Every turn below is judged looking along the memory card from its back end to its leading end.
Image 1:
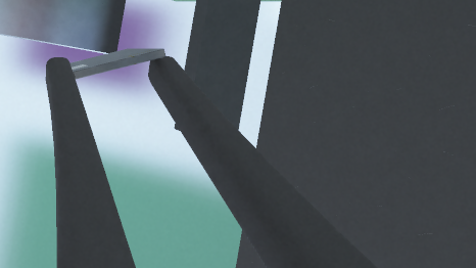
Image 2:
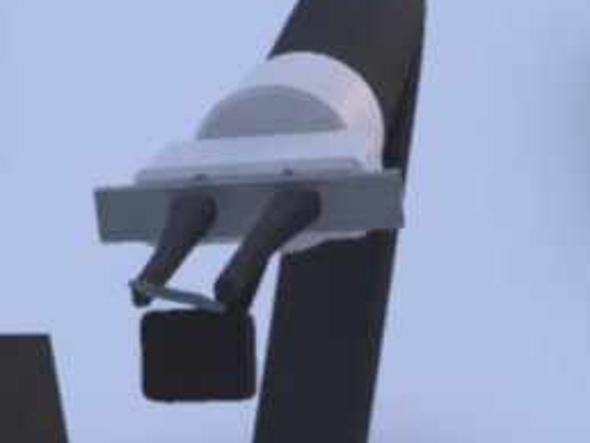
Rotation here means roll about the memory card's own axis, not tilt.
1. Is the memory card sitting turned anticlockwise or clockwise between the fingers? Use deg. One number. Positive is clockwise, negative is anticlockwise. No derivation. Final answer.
-13.5
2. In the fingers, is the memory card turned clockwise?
No
